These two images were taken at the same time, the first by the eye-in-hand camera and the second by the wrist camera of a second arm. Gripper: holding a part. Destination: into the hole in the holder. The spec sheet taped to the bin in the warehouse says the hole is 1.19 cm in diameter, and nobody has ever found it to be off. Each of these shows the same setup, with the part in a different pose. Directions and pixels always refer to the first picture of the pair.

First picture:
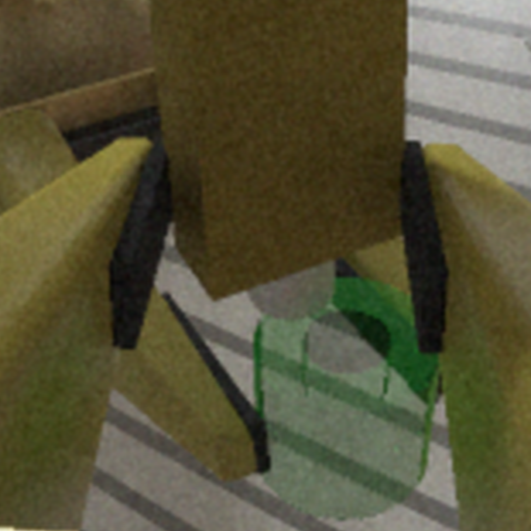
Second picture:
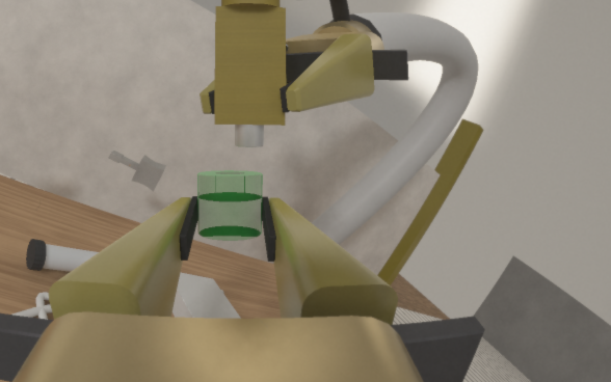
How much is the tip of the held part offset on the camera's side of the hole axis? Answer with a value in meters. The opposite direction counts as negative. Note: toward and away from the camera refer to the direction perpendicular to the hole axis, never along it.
0.0014
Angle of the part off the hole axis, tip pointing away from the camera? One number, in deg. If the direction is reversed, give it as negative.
-3
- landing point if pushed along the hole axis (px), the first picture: (291, 348)

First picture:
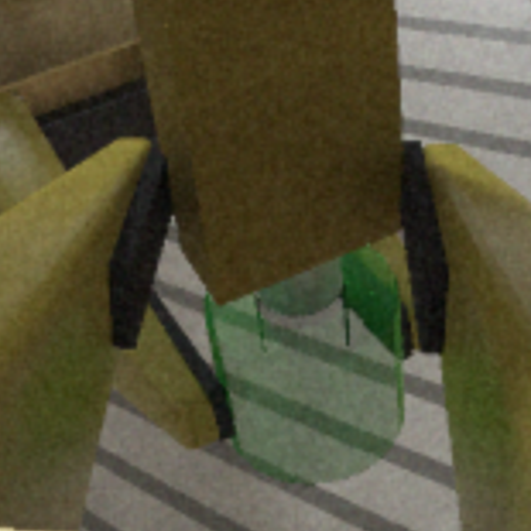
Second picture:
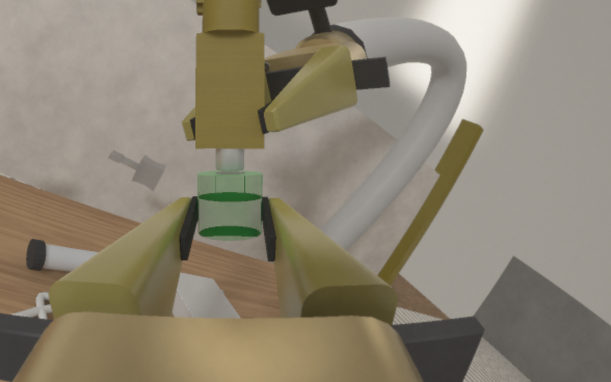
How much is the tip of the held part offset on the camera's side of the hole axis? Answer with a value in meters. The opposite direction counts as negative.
-0.0002
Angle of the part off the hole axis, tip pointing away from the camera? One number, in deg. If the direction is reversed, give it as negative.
0
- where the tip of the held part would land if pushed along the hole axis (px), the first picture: (300, 294)

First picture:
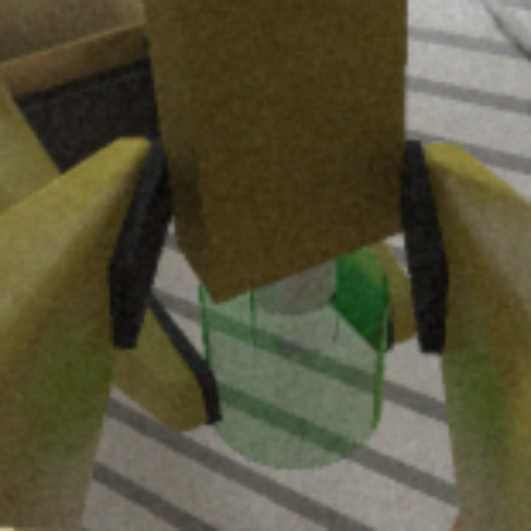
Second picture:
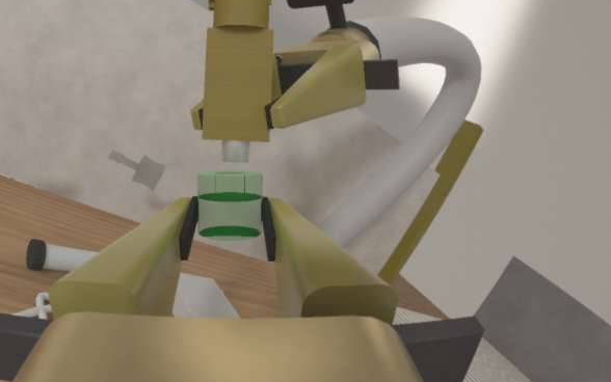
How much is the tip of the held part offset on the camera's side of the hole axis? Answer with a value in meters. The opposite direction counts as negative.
0.0042
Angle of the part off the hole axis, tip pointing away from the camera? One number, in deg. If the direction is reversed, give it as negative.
1
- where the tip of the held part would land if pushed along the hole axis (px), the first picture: (293, 309)

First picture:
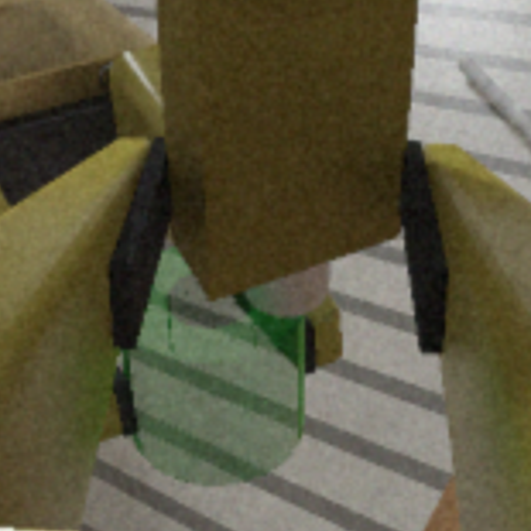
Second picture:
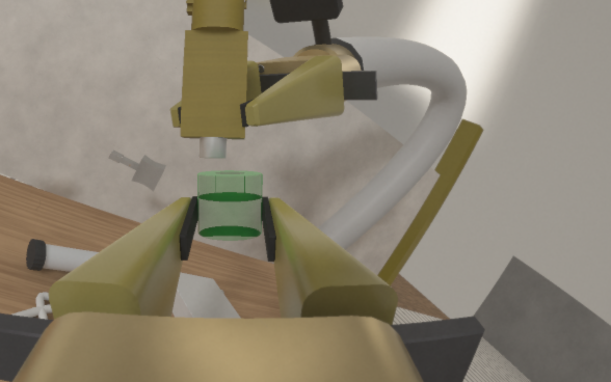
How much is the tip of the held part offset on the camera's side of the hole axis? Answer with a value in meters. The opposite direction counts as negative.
0.0044
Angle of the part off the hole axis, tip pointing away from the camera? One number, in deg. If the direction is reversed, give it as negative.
4
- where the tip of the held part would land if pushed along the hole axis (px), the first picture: (286, 318)
